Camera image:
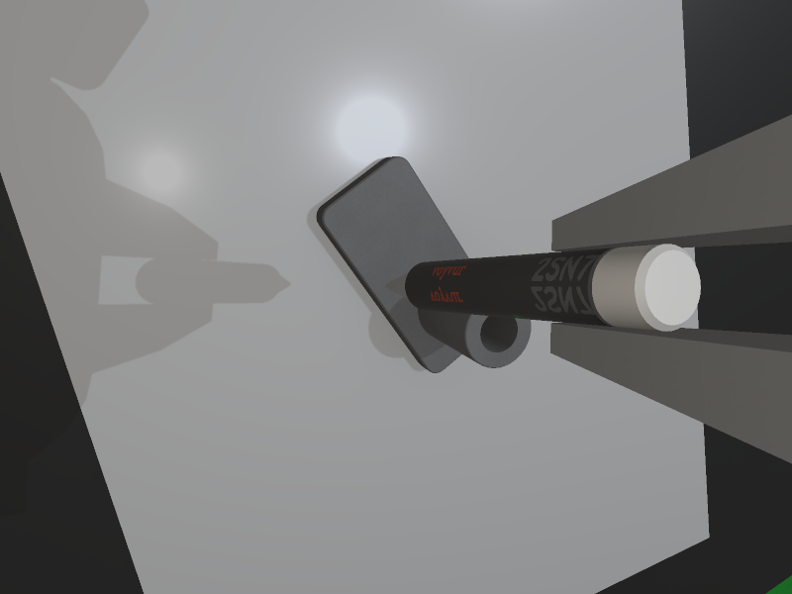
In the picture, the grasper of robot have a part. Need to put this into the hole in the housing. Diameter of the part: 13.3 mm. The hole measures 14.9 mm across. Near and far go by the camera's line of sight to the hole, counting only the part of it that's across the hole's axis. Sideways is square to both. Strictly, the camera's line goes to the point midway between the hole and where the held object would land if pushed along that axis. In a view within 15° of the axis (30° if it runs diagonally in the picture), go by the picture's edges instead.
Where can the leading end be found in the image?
(387,285)
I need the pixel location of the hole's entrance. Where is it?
(499,331)
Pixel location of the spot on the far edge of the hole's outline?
(515,339)
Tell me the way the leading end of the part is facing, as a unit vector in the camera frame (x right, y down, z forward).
[-0.40, -0.02, 0.92]
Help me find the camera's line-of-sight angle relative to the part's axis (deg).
22.6
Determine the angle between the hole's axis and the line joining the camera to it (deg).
33.7
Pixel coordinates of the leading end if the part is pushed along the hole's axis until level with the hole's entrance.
(385,284)
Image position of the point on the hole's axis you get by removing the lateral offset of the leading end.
(502,333)
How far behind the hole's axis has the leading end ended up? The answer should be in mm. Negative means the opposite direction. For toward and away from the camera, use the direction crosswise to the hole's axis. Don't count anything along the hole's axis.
-46.4
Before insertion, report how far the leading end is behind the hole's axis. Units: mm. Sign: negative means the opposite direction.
-46.4
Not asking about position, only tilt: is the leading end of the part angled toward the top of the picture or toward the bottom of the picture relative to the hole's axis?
Down
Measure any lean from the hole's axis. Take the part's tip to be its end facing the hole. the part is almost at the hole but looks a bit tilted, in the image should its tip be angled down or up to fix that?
its tip should be angled up.
